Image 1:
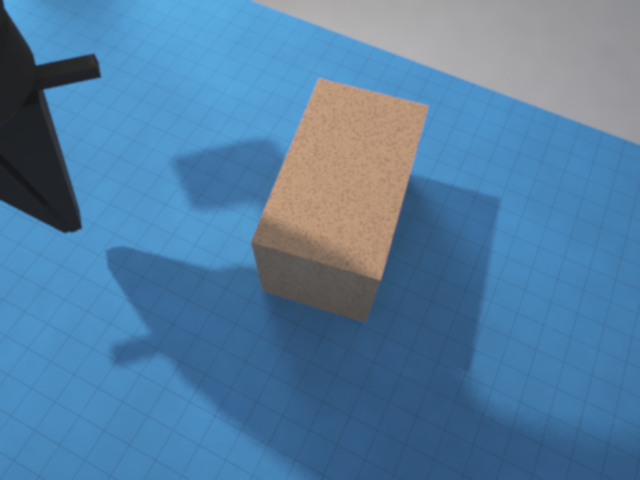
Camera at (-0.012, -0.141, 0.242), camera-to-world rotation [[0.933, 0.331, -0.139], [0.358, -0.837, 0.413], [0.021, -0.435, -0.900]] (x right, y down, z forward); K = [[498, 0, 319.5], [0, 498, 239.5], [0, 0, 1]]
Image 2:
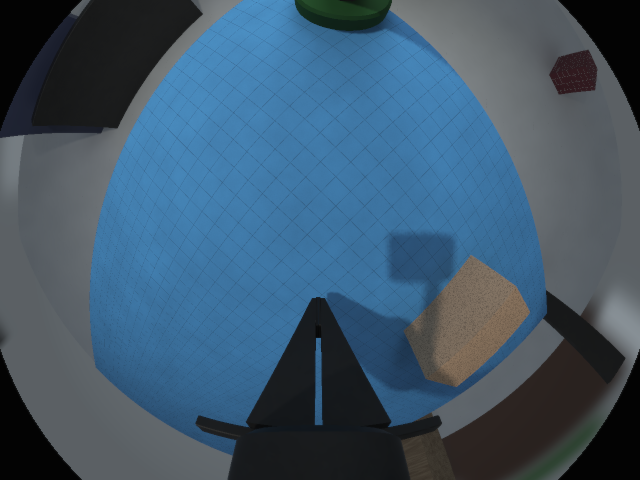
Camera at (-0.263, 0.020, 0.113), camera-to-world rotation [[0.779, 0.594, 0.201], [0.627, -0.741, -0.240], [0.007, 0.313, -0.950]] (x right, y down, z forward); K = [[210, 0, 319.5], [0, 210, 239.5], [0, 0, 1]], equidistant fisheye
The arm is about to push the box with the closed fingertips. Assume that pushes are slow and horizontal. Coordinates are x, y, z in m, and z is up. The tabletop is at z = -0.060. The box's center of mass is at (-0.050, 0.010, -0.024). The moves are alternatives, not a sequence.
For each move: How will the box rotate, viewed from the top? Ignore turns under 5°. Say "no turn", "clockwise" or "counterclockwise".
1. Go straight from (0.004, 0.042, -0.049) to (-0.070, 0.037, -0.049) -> counterclockwise
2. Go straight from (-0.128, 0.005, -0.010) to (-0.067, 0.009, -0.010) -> no turn
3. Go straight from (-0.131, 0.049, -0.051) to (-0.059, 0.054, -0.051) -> clockwise
